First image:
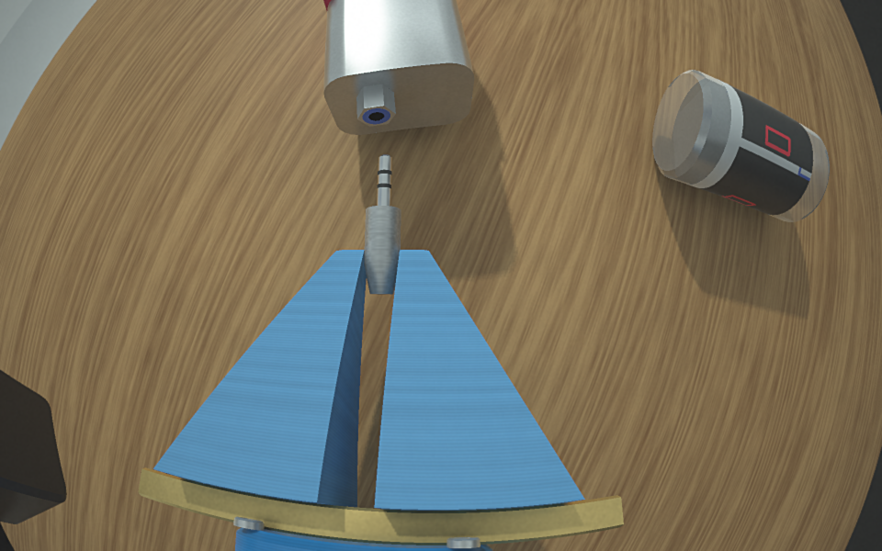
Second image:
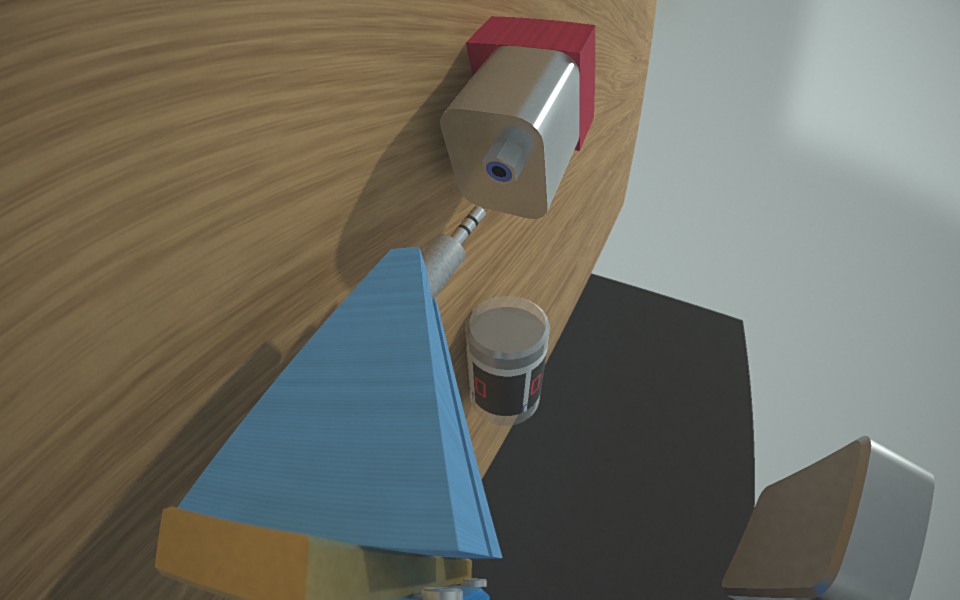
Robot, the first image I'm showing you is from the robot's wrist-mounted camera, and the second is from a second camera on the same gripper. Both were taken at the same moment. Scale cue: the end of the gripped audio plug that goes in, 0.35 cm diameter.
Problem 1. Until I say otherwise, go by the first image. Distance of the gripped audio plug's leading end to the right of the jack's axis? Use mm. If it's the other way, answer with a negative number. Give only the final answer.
1.6
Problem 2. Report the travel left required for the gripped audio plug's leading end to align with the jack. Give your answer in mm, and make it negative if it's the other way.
1.6
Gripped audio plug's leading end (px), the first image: x=385, y=156
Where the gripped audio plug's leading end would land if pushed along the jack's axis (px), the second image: x=499, y=175
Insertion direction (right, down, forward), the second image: [0.40, -0.83, 0.38]
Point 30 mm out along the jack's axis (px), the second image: x=448, y=262
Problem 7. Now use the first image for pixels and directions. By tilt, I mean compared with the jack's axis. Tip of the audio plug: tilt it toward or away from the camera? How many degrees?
Away, 6.3°
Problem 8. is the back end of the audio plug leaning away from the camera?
yes
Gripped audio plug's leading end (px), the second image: x=480, y=210
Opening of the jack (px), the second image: x=499, y=171
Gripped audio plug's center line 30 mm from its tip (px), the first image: x=381, y=276
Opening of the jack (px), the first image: x=376, y=116
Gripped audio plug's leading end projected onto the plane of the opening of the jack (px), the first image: x=382, y=115
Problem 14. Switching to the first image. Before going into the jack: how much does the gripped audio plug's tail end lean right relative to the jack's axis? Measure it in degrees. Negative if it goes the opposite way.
-6.7
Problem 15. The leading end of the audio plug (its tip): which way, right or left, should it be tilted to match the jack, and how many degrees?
Left, 6.7°
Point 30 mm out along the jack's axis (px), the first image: x=384, y=222
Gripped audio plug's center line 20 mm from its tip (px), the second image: x=435, y=265
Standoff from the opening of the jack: 12.6 mm
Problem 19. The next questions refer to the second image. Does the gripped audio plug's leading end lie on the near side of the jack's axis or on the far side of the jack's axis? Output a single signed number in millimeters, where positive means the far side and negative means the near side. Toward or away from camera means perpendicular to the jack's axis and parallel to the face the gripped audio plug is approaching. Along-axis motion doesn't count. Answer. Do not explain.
1.4
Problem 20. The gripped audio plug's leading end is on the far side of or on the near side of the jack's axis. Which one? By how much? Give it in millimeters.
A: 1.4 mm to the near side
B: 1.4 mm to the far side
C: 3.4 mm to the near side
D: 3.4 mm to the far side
B
